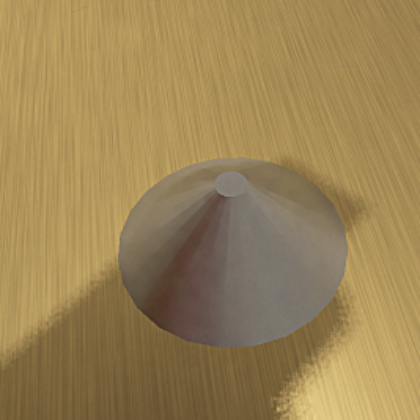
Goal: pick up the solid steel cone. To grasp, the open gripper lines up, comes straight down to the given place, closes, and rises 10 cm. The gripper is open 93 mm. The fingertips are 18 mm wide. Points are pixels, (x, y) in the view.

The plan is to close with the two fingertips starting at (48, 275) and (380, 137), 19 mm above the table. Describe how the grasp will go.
It slips out of the fingers as they lift.
